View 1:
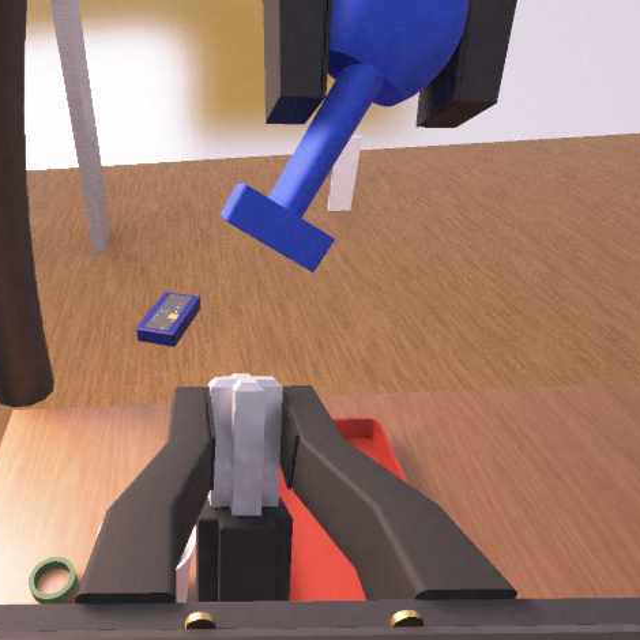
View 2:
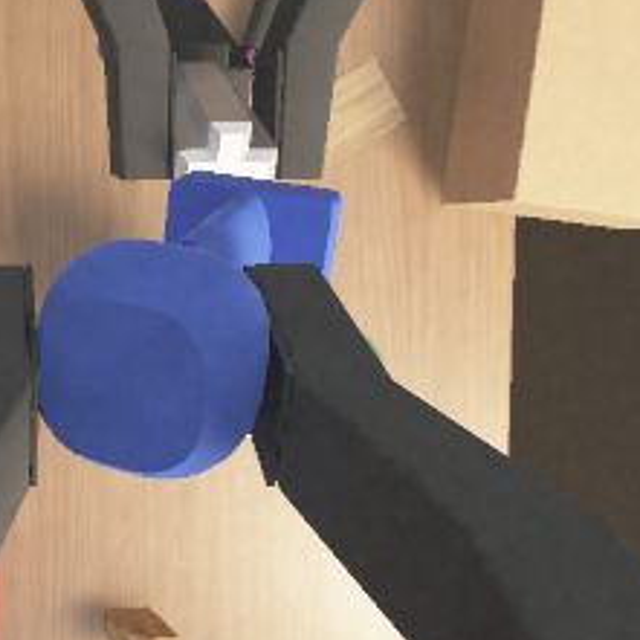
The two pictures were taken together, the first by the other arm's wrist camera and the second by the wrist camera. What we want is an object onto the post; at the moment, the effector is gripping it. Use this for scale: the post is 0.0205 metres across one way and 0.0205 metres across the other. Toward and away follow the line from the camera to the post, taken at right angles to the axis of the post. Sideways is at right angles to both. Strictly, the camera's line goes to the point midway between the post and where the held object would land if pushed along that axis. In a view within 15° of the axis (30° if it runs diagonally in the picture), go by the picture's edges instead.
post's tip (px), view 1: [245, 377]
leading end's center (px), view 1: [263, 242]
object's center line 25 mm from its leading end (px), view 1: [317, 152]
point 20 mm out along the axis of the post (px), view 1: [246, 308]
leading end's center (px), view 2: [253, 253]
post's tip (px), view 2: [227, 172]
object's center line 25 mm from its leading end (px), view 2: [212, 294]
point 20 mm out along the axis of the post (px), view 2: [250, 216]
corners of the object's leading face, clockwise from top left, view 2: [187, 167], [345, 190], [320, 341], [171, 310]
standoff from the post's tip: 37.9 mm
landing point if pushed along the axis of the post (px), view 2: [209, 164]
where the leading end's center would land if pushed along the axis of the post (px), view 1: [259, 378]
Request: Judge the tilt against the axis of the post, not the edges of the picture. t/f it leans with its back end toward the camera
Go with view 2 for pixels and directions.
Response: true
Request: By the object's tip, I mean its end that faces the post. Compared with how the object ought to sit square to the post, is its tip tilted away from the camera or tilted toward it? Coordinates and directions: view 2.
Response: Away from the camera
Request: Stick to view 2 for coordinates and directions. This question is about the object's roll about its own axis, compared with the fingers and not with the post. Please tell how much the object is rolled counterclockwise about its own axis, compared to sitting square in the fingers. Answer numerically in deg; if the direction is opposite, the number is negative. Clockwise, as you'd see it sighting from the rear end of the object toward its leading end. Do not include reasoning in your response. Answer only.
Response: -3.3
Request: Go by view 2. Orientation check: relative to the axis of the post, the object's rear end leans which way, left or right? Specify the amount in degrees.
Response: 18.9° left
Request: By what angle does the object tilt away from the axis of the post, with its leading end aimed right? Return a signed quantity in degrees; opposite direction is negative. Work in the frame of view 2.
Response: 18.9
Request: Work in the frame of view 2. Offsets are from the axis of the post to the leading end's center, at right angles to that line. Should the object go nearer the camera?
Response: No
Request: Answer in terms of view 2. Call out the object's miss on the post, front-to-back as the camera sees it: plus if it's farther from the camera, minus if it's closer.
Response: -3.6 mm
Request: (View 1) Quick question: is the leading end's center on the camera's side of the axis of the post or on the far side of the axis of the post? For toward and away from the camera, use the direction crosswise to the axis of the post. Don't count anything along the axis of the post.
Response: camera's side
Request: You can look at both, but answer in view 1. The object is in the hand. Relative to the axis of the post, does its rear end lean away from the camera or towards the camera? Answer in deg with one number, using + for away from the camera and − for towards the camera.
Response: -7.3
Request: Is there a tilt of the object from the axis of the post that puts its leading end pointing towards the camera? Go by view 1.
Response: no
